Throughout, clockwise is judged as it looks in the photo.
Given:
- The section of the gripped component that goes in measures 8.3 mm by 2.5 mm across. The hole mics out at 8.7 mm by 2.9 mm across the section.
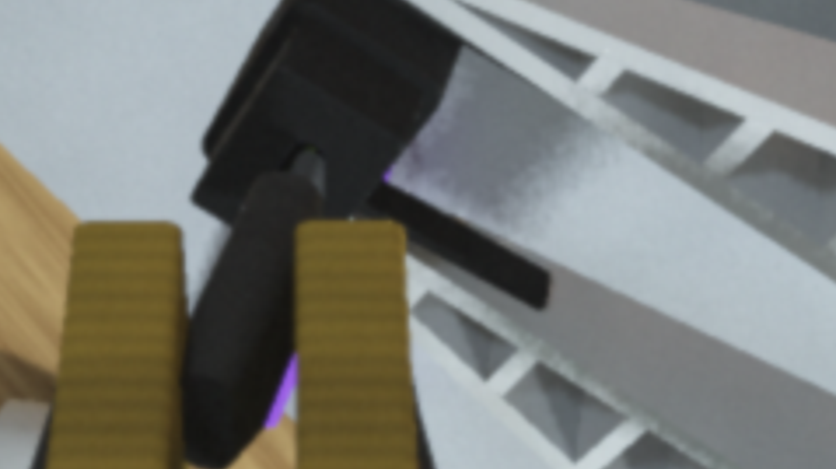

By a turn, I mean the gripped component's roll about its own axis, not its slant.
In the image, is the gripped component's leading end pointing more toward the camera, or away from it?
Away
